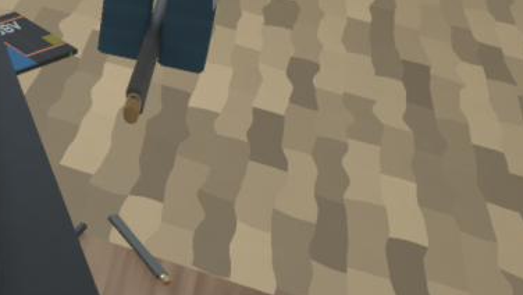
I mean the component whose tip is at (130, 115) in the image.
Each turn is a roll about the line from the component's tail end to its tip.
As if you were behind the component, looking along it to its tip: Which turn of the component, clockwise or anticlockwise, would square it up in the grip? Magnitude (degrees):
Anticlockwise, 13°

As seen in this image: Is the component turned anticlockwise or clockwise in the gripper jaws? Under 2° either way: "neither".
Anticlockwise

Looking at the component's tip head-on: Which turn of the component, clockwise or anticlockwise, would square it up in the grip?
Clockwise
